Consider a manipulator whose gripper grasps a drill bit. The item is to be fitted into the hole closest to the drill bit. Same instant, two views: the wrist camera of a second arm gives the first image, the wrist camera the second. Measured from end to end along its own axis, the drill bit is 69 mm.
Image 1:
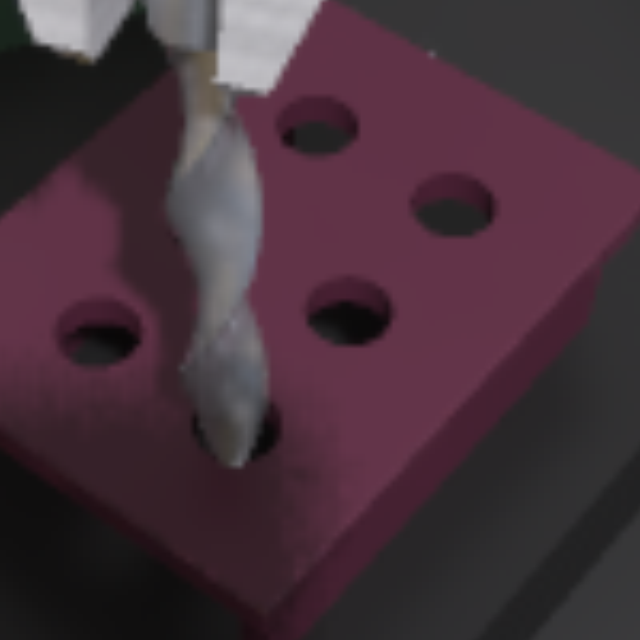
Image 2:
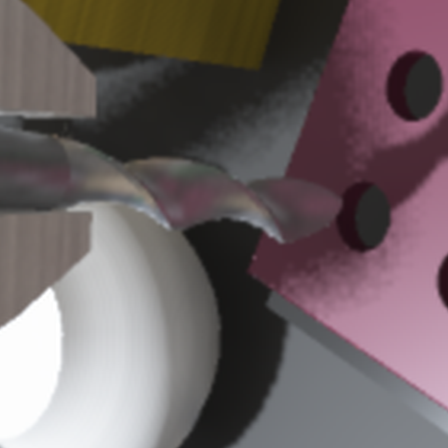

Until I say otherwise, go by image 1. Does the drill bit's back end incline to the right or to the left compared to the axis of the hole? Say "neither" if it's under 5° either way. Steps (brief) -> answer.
Leading end at [226, 437]
30 mm back along its center line: [208, 129]
If it were straight, that would be at [227, 162]
The difference has a component of 19.5 px to the left
At about 15.8 px/mm, that's 19.5 / 15.8 = 1.2 mm
Its back end leans asin(1.2 / 30) = 2° that way, so its leading end points to the right
Answer: neither

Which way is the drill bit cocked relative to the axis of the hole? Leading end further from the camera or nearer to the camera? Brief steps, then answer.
If it were straight, the drill bit would be seen about 35° from end-on
It's seen about 41° from end-on
Its back end leans 41 - 35 = 6° further from the camera, so its leading end points nearer to the camera
Answer: nearer

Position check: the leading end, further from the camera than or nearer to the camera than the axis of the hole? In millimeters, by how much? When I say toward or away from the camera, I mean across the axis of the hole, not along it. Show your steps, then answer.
Image 1: leading end at [226, 437], hole at [237, 424]
Image 2: leading end at [318, 215], hole at [363, 216]
Let g be the gap along the axis, d the offset away from image 1's camera, and s the offset to the right in image 1
s ≈ -0.9 mm
In image 1 it looks -1.0 mm out along the axis: 0.58 g + 0.82 d = -1.0
In image 2 it looks 4.6 mm out along the axis: 0.63 g - 0.75 d - 0.19 s = 4.6
Solving: g = 3.0 mm, d = -3.4 mm
Answer: nearer, 3.4 mm

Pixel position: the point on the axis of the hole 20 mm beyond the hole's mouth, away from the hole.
[239, 258]

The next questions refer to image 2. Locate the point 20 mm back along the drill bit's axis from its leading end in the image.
[190, 196]

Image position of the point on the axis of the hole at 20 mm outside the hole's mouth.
[226, 211]

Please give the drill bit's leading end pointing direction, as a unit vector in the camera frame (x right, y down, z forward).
[0.50, 0.10, 0.86]

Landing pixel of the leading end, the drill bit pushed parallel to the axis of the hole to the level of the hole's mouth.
[337, 216]

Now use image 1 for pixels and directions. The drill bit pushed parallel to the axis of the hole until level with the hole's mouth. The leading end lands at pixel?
[226, 459]
